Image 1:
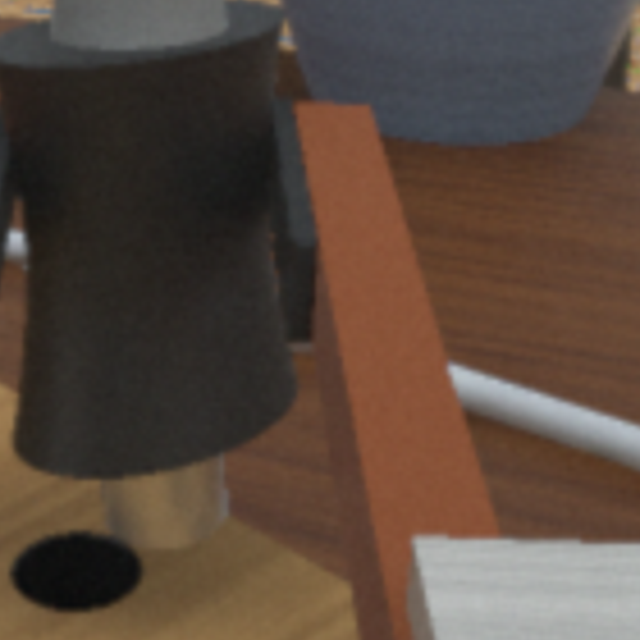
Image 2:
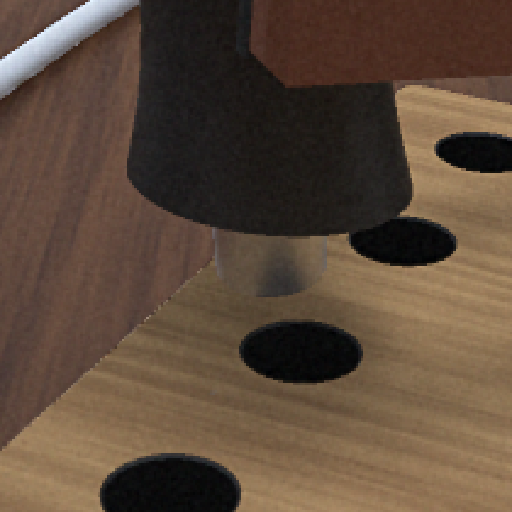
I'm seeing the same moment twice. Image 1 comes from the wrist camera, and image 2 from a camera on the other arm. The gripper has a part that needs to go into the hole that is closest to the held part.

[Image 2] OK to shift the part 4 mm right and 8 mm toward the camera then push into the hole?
No. Swing the part's top 3 deg right and 4 deg away from the camera, pivoting on its lower end. Then make that move, and slide it straight in.
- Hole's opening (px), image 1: (76, 570)
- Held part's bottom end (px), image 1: (164, 518)
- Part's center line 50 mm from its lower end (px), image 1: (138, 19)
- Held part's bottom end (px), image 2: (271, 268)
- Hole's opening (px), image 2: (301, 351)
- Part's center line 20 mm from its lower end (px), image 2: (266, 105)
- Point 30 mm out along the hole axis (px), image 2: (313, 91)
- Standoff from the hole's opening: 6 mm
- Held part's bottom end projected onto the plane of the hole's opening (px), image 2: (269, 312)
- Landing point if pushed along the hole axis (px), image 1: (164, 567)
